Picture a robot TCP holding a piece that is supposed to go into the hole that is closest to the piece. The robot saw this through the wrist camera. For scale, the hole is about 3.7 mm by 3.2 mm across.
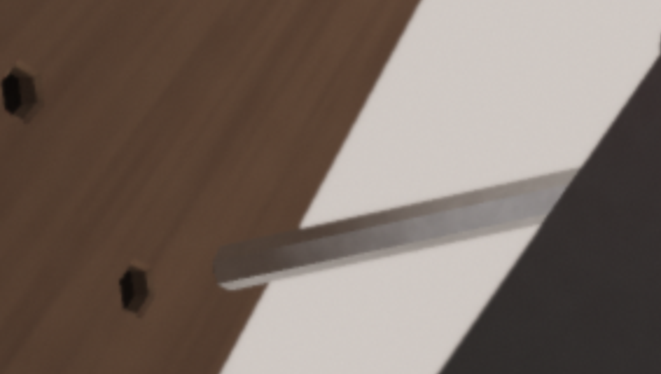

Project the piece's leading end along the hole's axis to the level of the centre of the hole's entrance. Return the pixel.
[102, 277]

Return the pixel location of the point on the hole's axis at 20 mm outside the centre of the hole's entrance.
[377, 272]

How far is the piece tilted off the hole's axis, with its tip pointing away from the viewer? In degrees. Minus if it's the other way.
-3

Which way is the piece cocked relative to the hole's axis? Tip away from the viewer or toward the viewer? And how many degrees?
3 degrees toward

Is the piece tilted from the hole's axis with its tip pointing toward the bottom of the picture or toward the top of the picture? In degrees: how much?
7 degrees down

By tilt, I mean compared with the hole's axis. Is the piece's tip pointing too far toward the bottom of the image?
Yes

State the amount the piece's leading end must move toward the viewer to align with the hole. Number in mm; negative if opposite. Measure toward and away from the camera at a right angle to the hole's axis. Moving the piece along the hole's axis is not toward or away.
-4.0

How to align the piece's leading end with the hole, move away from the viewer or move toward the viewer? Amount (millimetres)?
4.0 mm away

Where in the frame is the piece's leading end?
[222, 268]

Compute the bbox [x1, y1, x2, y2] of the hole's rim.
[123, 264, 152, 312]

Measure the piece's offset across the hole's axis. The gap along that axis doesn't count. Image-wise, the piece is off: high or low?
High

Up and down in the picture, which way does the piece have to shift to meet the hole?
Down

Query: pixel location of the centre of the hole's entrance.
[137, 288]

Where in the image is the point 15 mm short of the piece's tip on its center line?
[418, 226]

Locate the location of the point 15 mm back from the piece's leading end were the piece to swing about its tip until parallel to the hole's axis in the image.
[415, 254]

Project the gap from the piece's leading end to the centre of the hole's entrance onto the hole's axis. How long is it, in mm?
10.1 mm
